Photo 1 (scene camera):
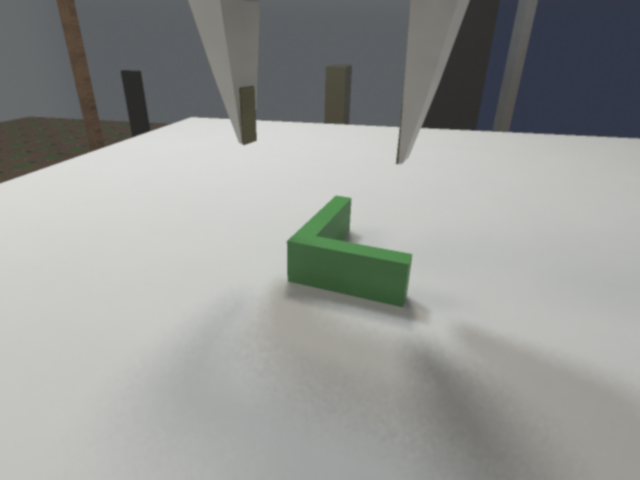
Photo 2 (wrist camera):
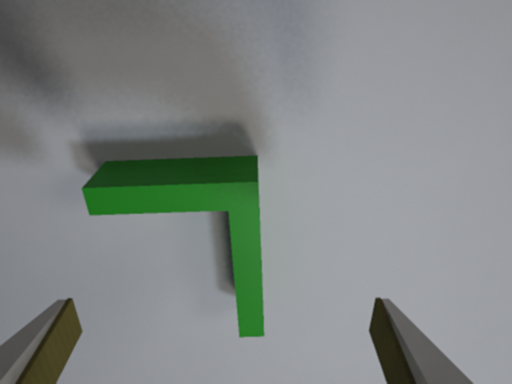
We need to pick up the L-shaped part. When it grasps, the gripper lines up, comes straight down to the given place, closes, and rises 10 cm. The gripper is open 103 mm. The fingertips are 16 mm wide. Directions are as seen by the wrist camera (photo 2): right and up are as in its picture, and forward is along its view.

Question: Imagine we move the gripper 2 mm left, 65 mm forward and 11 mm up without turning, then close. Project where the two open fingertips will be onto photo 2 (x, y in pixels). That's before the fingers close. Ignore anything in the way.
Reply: (133, 252) and (328, 252)

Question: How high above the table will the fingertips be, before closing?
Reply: 24 mm

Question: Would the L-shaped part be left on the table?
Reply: No.
